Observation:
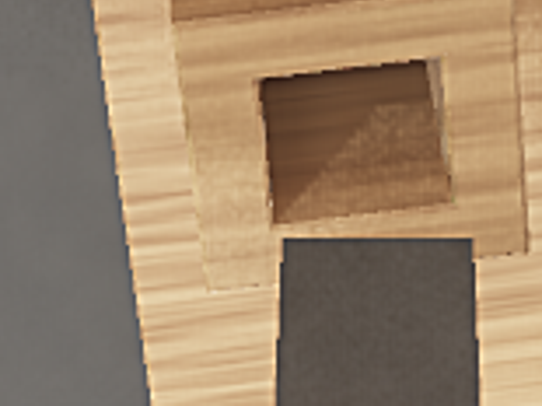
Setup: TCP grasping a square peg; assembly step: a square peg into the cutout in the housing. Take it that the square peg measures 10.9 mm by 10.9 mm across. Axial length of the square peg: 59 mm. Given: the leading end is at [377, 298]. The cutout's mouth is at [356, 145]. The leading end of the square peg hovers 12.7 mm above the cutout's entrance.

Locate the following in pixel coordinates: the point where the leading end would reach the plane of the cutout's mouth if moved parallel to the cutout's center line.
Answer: [358, 160]
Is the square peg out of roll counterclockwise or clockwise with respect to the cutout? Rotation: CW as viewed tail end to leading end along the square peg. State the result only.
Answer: clockwise
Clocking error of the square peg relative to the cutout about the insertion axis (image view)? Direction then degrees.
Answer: CW 4.0 deg
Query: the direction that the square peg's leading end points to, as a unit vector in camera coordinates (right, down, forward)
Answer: [0.00, -0.49, 0.87]
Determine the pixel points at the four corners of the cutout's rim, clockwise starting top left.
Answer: [257, 81], [441, 59], [452, 206], [274, 228]
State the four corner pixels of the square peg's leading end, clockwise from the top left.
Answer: [293, 237], [461, 237], [458, 357], [296, 357]
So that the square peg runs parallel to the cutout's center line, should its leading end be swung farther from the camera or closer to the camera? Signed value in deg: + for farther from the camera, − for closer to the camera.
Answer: 4.1
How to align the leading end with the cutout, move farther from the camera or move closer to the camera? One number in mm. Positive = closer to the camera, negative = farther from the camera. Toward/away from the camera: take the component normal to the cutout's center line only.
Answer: 1
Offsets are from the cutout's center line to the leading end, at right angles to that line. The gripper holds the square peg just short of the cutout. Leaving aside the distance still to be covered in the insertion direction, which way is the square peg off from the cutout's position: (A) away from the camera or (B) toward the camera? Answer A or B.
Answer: A
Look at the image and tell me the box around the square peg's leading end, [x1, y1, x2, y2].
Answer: [293, 237, 461, 357]
